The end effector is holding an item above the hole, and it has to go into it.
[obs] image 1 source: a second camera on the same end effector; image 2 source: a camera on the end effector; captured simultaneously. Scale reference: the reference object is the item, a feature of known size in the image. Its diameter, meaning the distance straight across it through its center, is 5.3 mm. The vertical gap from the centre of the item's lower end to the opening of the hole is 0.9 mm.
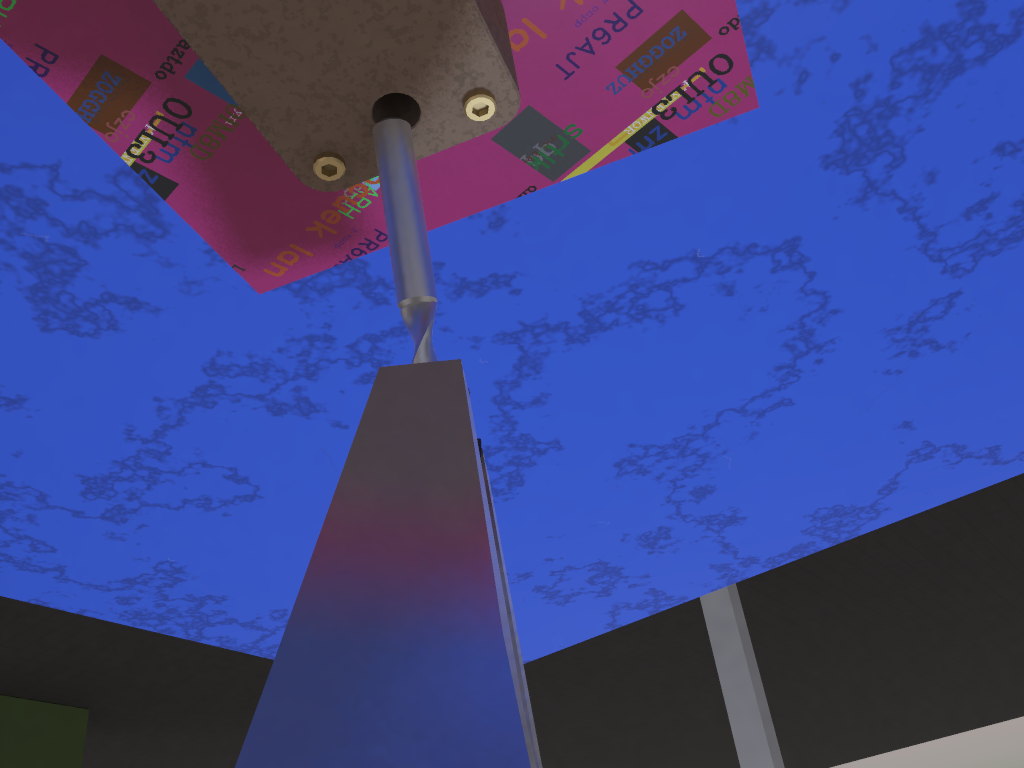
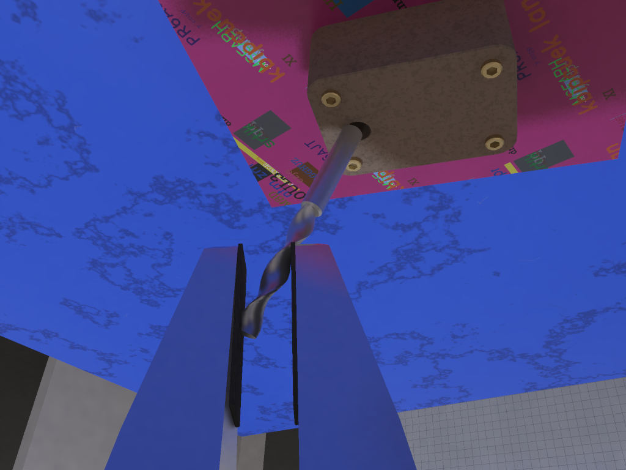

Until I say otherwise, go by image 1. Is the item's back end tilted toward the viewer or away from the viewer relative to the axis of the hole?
Away

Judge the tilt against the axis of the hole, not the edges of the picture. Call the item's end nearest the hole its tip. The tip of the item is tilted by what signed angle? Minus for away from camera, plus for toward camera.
+21°

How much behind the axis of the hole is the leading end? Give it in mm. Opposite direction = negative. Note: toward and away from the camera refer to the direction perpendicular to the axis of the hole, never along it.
+1.3

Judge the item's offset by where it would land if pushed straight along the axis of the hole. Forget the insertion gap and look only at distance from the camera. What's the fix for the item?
Move it toward the camera.

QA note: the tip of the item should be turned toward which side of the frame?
Right

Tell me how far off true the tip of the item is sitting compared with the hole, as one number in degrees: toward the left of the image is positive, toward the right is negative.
4°
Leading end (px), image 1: (391, 125)
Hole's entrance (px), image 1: (396, 113)
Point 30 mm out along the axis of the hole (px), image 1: (408, 280)
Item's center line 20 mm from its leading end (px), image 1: (411, 261)
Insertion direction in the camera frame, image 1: [-0.11, -0.82, 0.57]
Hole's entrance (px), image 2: (357, 131)
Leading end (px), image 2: (353, 131)
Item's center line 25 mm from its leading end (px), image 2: (312, 206)
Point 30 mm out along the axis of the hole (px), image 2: (357, 230)
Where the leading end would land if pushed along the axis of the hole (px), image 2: (353, 128)
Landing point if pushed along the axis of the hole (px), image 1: (390, 121)

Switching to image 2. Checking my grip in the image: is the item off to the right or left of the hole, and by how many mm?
Left, 1.1 mm
